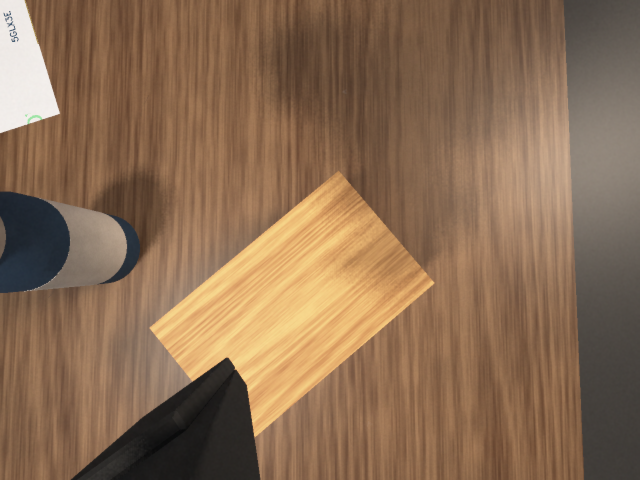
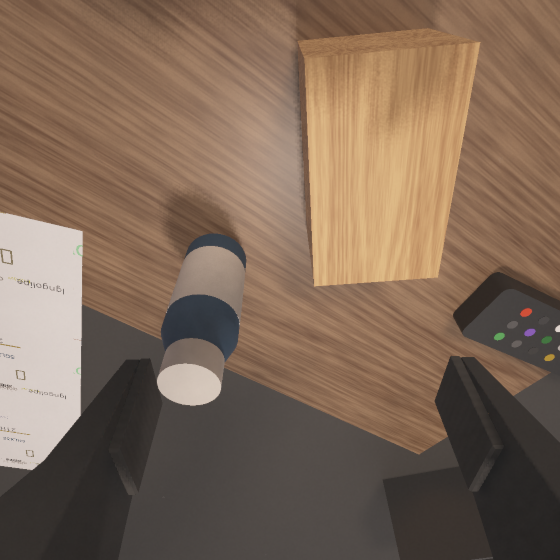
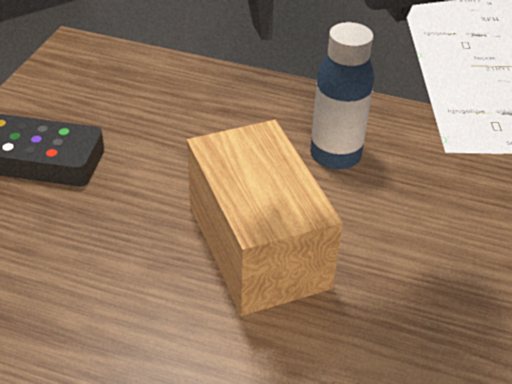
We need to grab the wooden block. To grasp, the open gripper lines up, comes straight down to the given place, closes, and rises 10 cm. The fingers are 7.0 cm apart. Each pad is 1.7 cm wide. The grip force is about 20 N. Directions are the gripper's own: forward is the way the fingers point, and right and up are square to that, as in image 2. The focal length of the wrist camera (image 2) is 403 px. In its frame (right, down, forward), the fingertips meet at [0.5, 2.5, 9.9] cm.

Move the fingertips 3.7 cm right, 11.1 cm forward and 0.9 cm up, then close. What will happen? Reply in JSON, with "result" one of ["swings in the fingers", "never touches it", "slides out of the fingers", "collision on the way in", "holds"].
{"result": "holds"}
